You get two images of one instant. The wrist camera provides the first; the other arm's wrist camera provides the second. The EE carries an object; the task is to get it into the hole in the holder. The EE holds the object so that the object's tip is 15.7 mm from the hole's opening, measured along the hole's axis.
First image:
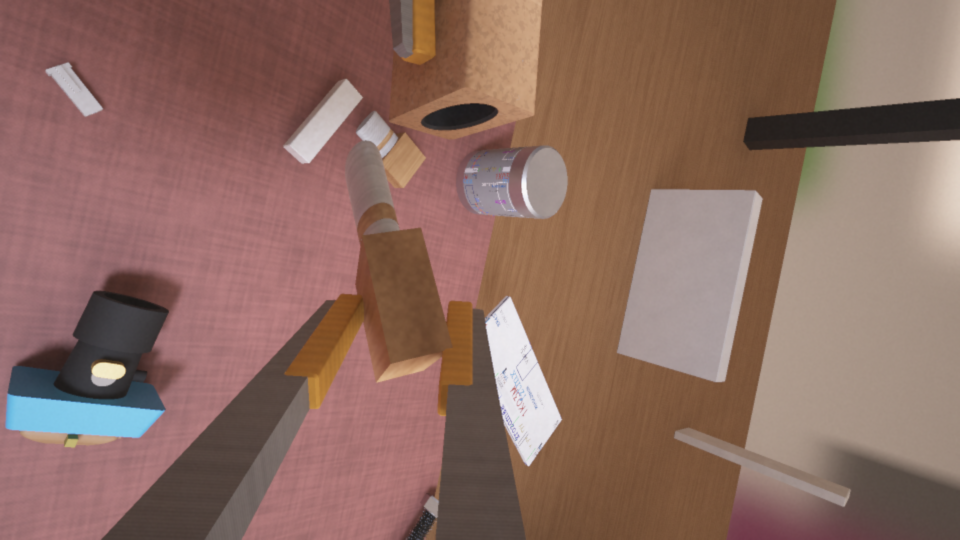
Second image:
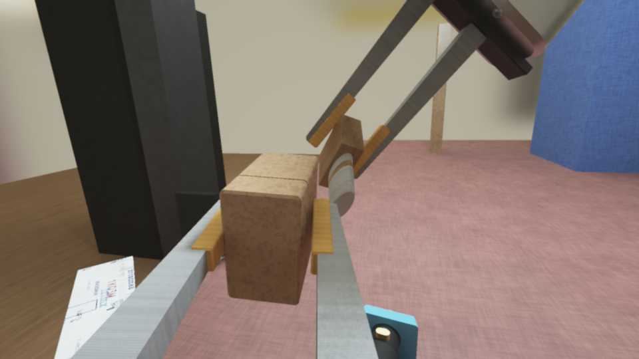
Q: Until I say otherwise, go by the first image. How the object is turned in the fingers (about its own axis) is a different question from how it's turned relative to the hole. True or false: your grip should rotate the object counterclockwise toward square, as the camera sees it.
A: True

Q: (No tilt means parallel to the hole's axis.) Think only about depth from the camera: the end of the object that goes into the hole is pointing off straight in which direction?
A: Away from the camera

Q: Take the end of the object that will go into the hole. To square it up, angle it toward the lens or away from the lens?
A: Toward the lens

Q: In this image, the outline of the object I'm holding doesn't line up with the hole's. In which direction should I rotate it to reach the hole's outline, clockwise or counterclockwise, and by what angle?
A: Clockwise, 20°.

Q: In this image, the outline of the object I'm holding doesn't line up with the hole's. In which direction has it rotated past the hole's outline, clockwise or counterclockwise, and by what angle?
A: Counterclockwise, 20°.

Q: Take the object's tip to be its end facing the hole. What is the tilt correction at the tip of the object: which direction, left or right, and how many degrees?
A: Right, 17°

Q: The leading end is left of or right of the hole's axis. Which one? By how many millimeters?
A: 23.1 mm left

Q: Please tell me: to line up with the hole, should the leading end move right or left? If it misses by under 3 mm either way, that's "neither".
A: Right

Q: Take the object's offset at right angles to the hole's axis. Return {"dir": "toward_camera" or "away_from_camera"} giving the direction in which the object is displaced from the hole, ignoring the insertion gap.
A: {"dir": "toward_camera"}

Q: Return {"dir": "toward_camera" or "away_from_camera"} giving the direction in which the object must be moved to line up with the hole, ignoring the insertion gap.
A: {"dir": "away_from_camera"}

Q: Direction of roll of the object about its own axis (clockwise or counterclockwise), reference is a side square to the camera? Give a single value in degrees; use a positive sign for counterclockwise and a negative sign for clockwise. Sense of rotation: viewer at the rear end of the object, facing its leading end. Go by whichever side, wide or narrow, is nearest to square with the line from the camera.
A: -10
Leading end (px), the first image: x=362, y=166
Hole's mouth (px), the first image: x=457, y=118
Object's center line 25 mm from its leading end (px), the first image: x=384, y=258
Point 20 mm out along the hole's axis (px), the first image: x=452, y=194
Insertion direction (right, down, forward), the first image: [0.07, -1.00, -0.01]
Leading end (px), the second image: x=341, y=206
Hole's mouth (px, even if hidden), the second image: x=289, y=197
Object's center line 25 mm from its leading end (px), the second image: x=340, y=169
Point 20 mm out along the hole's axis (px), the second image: x=297, y=180
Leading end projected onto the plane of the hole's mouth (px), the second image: x=339, y=222
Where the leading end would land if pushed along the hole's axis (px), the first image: x=366, y=103
